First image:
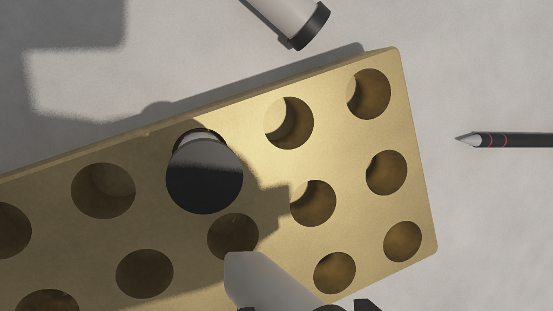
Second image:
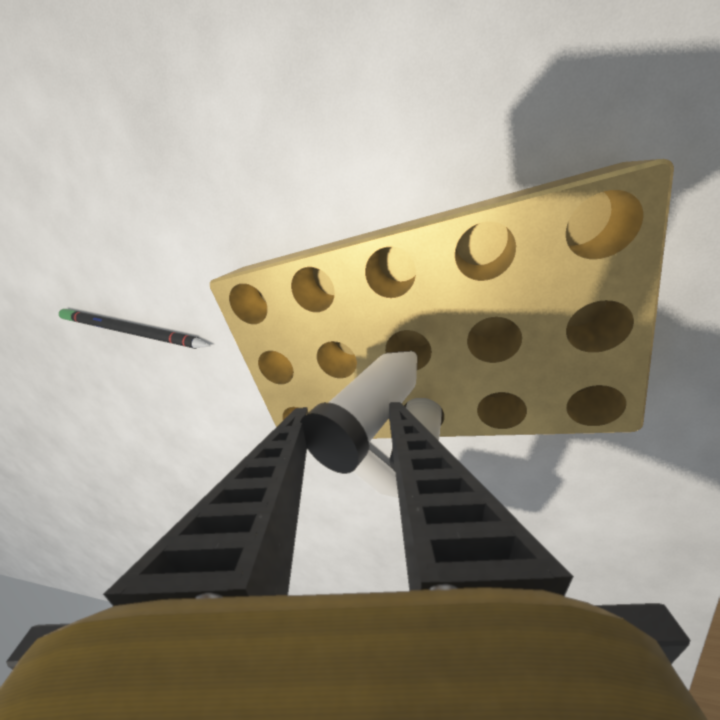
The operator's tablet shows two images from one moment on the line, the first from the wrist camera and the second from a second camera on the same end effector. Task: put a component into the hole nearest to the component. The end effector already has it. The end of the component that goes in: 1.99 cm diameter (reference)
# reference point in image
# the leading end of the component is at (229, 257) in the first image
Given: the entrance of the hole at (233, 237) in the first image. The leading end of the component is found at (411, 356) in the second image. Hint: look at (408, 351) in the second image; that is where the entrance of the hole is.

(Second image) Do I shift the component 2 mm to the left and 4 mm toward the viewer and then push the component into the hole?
Not yet. That move goes the wrong way. Swing the component's back end 16.2° to the right and 4.2° toward the viewer, pivoting on its tip. Move the component 2 mm to the left and 4 mm away from the viewer. Then push it straight in.
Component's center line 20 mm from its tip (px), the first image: (251, 279)
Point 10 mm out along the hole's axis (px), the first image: (236, 247)
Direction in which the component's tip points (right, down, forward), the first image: [-0.52, -0.14, 0.84]
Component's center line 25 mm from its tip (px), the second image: (386, 382)
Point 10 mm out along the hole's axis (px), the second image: (405, 360)
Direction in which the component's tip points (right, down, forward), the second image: [0.54, -0.44, 0.72]
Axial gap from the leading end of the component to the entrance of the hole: 11 mm
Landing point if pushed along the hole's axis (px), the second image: (414, 345)
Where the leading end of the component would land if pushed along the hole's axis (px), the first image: (226, 245)

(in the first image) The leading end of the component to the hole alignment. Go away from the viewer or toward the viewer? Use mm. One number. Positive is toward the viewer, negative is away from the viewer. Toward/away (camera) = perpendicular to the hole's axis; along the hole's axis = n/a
+3
